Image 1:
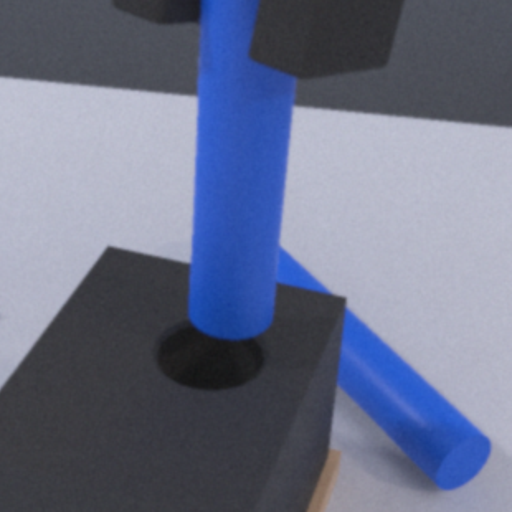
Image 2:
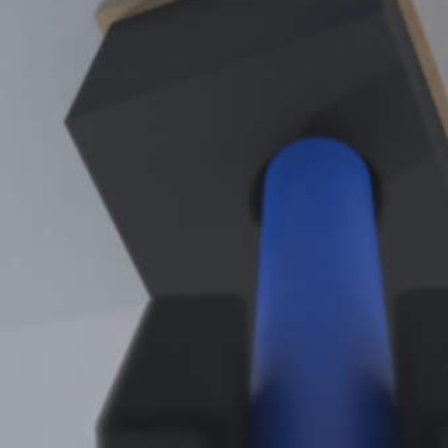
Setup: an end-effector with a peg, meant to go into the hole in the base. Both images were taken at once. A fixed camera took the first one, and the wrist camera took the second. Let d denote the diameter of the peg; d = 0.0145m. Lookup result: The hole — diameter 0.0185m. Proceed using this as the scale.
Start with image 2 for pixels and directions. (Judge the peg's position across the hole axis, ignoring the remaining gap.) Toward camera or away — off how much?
5.4 mm toward the camera.
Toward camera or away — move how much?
5.4 mm away from the camera.
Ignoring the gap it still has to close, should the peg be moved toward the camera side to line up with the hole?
No
